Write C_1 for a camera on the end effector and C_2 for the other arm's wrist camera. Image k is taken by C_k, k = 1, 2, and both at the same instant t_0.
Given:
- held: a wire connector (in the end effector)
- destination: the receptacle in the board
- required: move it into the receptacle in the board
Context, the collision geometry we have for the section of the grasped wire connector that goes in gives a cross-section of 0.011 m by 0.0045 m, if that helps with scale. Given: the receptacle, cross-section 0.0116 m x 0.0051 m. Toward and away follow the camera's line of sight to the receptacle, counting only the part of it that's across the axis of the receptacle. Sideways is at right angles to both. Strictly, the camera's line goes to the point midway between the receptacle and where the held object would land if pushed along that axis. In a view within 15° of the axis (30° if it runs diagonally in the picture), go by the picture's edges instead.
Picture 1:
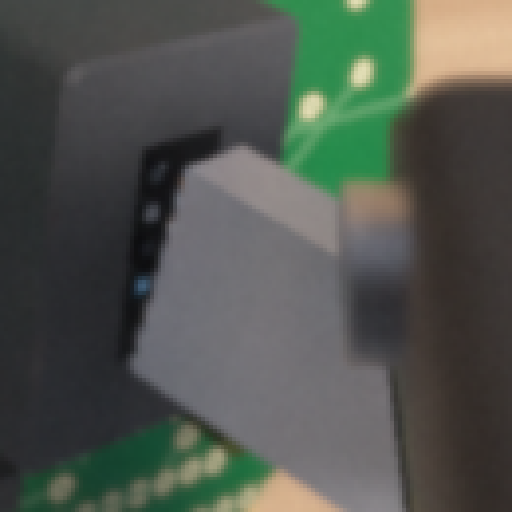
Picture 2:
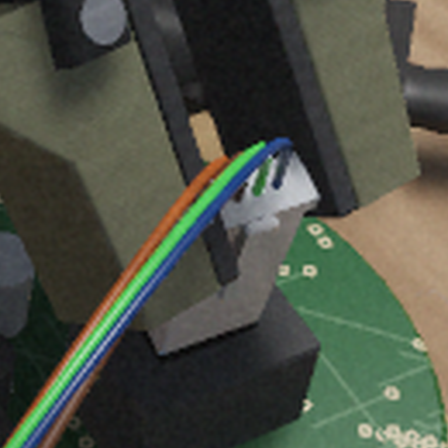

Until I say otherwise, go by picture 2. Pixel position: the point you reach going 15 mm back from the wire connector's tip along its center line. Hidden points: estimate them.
(225, 249)
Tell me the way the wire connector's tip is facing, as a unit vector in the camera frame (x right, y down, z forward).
[-0.15, 0.61, 0.78]
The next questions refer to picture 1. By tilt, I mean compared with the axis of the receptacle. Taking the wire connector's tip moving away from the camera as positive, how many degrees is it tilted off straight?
-14°
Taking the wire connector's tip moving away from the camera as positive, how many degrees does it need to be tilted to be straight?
14°
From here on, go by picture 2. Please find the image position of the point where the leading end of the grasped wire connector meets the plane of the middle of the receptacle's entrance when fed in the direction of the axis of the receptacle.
(197, 326)
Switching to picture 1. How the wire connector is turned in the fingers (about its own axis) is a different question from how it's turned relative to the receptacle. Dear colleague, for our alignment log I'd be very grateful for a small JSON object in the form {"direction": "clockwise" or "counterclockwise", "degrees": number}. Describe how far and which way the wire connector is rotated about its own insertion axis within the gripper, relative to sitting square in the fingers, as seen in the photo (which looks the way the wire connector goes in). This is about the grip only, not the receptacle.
{"direction": "clockwise", "degrees": 13}
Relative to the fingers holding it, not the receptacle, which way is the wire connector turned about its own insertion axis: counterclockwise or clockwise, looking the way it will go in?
Clockwise
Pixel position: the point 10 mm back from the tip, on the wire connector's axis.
(352, 360)
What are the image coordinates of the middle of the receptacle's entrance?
(169, 244)
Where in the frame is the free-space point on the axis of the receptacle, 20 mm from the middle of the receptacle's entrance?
(477, 459)
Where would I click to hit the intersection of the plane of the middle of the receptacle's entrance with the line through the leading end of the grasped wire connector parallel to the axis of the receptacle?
(168, 244)
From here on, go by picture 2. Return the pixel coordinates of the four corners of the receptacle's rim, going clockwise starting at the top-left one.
(135, 327), (232, 290), (259, 326), (161, 365)
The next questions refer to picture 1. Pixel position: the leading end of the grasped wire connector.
(182, 254)
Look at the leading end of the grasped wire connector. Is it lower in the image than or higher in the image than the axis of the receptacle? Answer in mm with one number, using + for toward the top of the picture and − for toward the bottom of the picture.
0.0
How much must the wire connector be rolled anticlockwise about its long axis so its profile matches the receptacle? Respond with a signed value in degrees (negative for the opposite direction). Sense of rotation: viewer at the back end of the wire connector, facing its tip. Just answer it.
5
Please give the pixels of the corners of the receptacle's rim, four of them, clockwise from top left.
(141, 147), (222, 125), (194, 335), (115, 364)
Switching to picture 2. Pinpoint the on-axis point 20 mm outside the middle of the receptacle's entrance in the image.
(230, 189)
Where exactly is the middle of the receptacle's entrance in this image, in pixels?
(197, 327)
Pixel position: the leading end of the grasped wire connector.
(199, 319)
